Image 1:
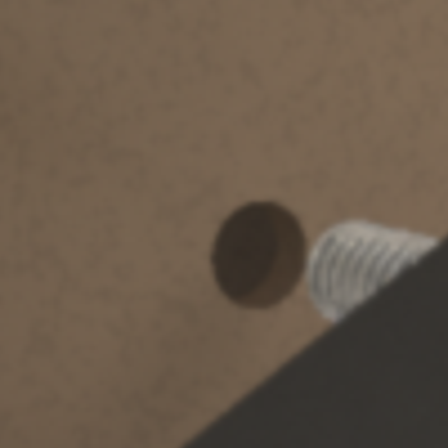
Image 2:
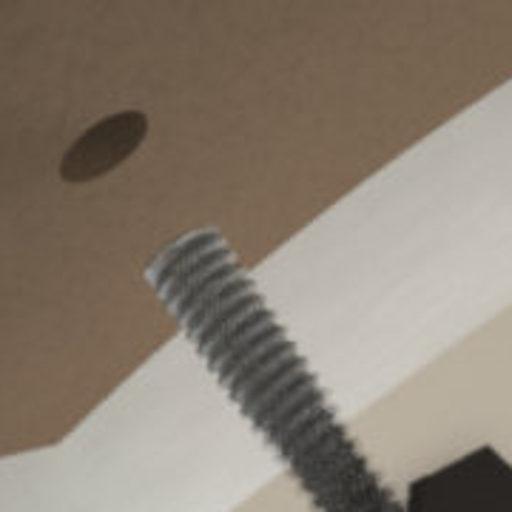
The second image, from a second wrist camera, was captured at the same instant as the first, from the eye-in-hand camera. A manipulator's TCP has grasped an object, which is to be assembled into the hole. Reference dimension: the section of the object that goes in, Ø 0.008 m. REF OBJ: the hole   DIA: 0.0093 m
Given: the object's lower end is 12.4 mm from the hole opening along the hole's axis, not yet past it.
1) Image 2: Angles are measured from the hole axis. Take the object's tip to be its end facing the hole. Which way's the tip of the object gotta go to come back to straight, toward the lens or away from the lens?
Away

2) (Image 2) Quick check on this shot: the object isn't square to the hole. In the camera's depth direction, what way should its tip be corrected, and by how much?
Away from the camera, 2°

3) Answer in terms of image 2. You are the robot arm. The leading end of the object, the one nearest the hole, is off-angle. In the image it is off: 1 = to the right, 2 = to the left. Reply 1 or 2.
1

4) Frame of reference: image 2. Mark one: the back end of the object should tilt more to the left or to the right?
right

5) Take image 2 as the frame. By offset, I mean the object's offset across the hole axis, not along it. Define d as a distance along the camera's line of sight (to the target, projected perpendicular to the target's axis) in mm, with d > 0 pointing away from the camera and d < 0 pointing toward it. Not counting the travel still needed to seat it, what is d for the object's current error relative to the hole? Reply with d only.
1.2

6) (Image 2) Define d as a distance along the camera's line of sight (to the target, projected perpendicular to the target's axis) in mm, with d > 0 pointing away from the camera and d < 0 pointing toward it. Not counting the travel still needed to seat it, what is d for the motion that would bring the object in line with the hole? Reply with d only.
-1.2
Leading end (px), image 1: (345, 270)
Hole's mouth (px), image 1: (260, 255)
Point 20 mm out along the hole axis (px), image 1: (384, 288)
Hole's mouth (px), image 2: (104, 147)
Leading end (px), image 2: (179, 250)
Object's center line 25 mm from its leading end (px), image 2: (339, 481)
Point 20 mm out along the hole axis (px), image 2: (226, 311)
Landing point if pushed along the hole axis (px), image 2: (107, 153)
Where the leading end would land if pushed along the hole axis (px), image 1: (273, 251)
